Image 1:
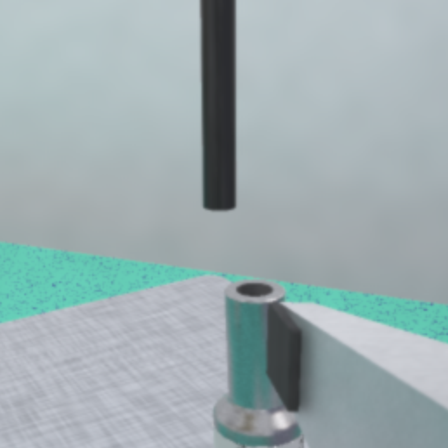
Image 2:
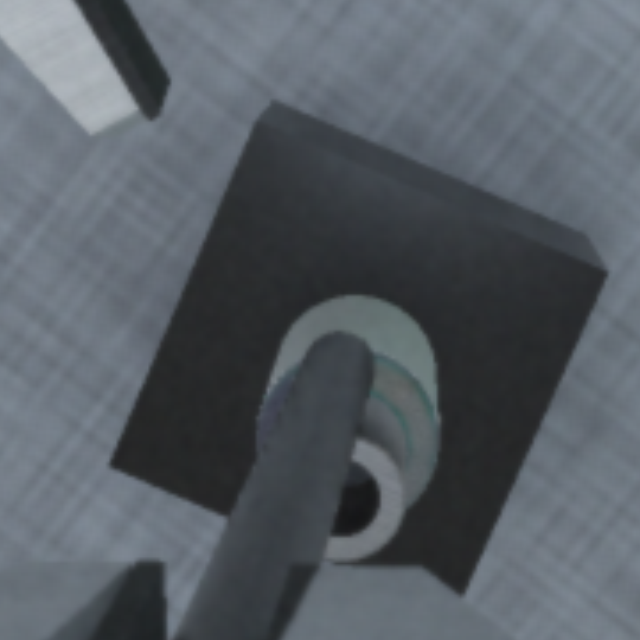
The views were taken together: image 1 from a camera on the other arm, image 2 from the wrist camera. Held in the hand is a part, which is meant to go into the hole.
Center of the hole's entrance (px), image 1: [254, 289]
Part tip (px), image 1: [219, 206]
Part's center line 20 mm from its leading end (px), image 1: [218, 121]
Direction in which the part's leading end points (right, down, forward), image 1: [0.07, 0.95, 0.29]
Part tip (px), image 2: [339, 367]
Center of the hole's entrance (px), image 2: [340, 498]
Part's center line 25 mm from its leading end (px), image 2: [325, 406]
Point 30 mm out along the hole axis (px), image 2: [333, 556]
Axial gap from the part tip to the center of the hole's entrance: 28.9 mm
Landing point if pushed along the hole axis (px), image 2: [346, 328]
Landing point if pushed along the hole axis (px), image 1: [223, 319]
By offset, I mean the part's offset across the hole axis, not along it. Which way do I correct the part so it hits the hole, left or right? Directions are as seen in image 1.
right
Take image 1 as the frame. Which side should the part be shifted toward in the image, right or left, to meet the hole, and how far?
Right, 7.8 mm
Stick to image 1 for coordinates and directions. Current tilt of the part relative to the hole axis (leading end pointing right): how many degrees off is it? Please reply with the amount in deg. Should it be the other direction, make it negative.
-2
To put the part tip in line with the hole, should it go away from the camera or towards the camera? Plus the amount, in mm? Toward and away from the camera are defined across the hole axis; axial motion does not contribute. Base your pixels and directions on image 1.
18.9 mm away
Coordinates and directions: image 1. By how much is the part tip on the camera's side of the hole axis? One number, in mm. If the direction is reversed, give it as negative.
18.9
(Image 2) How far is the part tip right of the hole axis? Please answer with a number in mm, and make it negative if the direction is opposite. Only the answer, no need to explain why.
0.6
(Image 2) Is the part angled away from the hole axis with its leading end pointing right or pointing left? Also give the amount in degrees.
2° right
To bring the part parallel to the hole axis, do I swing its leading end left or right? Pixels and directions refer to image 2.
Left
